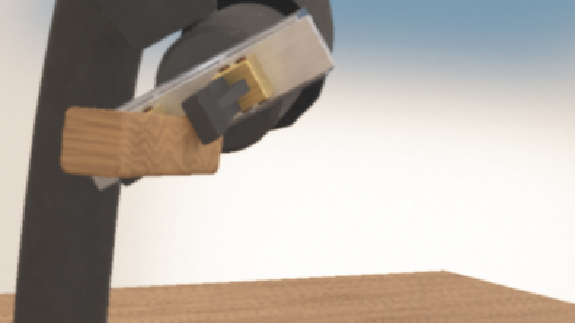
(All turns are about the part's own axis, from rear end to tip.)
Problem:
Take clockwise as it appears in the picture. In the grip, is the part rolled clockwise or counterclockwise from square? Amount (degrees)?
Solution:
clockwise, 32 degrees
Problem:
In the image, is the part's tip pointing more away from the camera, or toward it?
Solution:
toward
